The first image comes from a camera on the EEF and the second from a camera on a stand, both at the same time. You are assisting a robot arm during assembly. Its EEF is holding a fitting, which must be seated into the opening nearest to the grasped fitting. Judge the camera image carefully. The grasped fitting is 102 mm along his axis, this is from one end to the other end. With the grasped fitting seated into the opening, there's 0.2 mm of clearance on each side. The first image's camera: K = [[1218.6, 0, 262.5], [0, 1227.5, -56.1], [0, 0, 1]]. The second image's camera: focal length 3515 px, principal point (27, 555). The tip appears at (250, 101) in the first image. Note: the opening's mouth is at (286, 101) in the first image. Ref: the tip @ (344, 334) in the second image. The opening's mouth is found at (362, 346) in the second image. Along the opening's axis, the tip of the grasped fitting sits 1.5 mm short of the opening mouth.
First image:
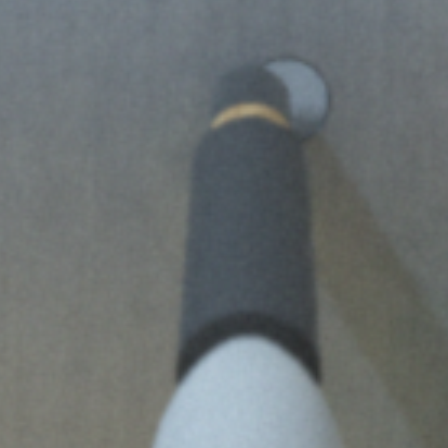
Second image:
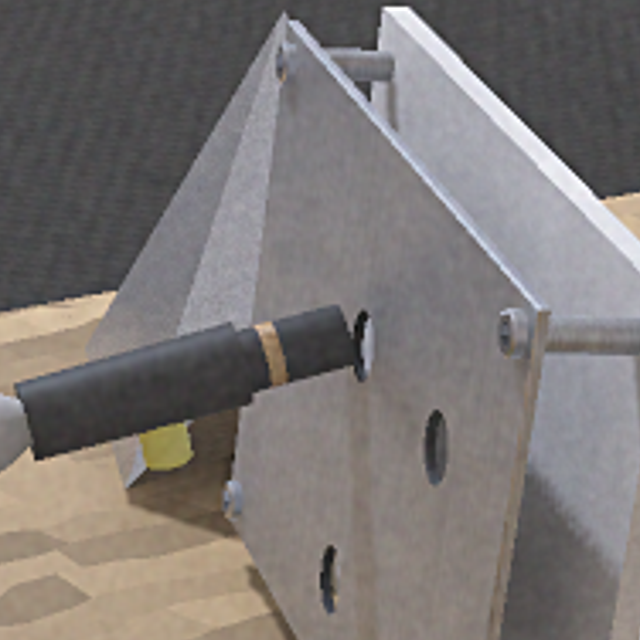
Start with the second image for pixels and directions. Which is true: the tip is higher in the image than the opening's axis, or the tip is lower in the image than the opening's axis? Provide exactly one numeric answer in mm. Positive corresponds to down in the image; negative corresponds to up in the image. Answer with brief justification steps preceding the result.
Tip at (344, 334), opening at (362, 346)
Gap along the axis ≈ 1.5 mm
Pushed straight in, it lands at (354, 334)
Its miss has a component of 11.6 px up in the image
Scale that way ≈ 6.76 px/mm
Offset = 11.6 / 6.76 = 1.7 mm
Final answer: -1.7

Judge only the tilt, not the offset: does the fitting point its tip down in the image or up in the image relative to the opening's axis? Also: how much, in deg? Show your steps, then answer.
Tip at (344, 334)
50 mm back along its center line: (20, 423)
If it were straight, that would be at (13, 328)
The difference has a component of 96.3 px down in the image
At about 6.82 px/mm, that's 96.3 / 6.82 = 14.1 mm
Its back end leans asin(14.1 / 50) = 16° that way, so its tip points up in the image
Final answer: Up, 16°

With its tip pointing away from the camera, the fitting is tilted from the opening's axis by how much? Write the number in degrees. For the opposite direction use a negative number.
-6

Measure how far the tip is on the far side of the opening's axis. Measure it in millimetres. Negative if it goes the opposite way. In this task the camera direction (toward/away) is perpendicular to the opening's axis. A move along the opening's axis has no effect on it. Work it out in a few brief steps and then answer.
Tip at (344, 334), opening at (362, 346)
Gap along the axis ≈ 1.5 mm
Pushed straight in, it lands at (354, 334)
Its miss has a component of 7.9 px away from the camera
Scale that way ≈ 1.96 px/mm
Offset = 7.9 / 1.96 = 4.0 mm
Final answer: 4.0
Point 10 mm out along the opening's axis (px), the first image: (289, 115)
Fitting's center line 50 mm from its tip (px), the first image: (248, 381)
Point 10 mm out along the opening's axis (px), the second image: (296, 345)
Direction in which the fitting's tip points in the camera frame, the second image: [0.96, -0.27, 0.07]
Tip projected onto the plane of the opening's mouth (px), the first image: (250, 98)

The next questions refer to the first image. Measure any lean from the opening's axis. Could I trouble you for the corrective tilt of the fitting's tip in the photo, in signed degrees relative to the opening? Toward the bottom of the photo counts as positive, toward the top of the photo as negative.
+17°

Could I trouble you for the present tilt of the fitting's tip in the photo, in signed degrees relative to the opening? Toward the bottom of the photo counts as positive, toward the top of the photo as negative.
-17°
